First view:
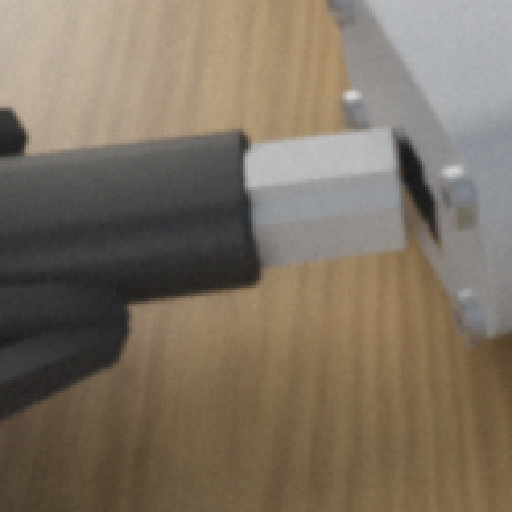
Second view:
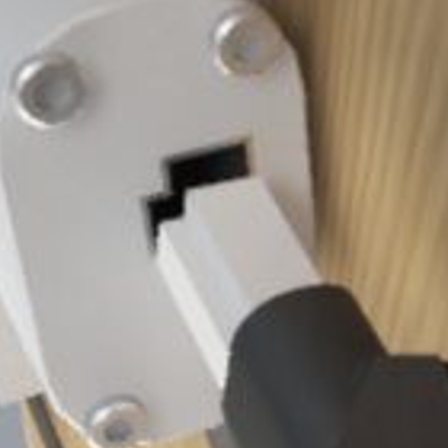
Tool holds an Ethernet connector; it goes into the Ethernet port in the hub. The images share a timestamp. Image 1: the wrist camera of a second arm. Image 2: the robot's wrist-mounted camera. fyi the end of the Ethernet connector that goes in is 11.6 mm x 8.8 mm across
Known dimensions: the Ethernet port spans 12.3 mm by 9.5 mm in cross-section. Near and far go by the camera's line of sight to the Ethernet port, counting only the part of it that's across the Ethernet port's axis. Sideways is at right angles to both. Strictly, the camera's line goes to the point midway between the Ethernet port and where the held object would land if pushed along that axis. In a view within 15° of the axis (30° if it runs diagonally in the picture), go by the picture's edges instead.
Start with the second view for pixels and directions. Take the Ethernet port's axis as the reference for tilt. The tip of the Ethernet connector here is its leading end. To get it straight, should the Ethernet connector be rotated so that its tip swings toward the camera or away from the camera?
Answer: Away from the camera
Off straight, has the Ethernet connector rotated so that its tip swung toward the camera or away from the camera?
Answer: Toward the camera
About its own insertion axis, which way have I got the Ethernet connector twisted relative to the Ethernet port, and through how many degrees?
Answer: Clockwise, through 6 degrees.
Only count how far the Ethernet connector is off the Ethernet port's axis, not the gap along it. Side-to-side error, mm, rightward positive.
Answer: -1 mm
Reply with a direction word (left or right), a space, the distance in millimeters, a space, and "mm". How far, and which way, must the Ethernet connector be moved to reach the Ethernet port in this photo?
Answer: right 1 mm
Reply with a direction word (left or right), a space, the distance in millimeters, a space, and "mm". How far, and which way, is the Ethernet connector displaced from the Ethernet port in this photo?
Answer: left 1 mm
